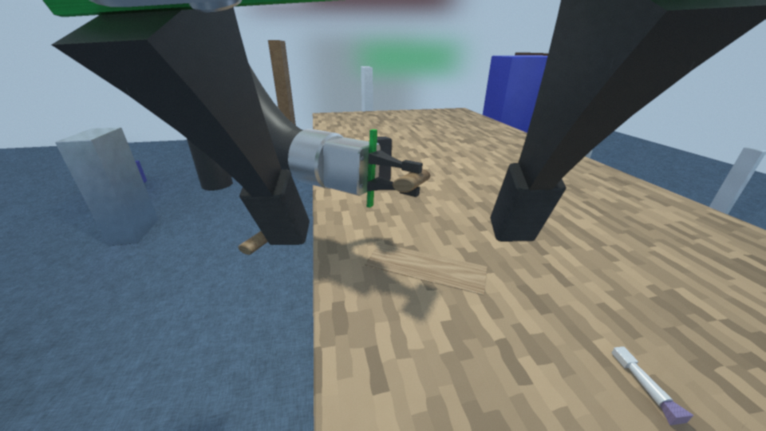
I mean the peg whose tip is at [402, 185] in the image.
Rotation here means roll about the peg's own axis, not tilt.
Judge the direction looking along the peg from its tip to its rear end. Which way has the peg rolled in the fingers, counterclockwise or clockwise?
counterclockwise
